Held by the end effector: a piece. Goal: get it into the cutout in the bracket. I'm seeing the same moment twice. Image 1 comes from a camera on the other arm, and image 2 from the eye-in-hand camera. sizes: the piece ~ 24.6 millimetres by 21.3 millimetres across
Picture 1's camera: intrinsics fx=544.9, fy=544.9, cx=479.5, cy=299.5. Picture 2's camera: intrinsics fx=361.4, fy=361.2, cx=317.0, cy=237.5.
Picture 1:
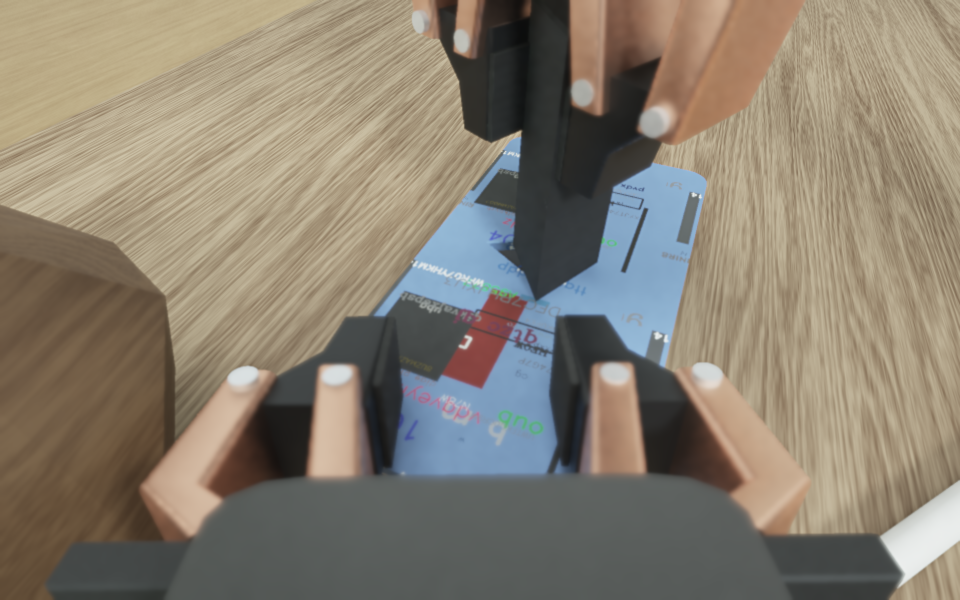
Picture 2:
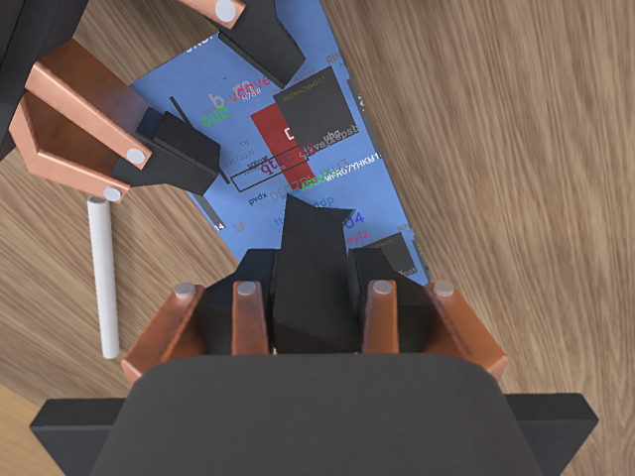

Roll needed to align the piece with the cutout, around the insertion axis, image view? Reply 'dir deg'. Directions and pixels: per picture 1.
ccw 26
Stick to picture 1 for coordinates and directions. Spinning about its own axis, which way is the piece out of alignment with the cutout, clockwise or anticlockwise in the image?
It's out clockwise.
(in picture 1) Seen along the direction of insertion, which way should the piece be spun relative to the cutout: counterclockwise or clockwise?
It should be spun counterclockwise.
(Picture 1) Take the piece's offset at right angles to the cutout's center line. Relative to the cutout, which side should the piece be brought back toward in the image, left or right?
Left
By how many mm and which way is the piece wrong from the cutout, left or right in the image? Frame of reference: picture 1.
4.2 mm right
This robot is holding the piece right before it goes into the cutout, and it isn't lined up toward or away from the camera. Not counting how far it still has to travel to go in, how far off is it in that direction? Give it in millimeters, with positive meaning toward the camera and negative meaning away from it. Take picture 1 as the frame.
+6.2 mm
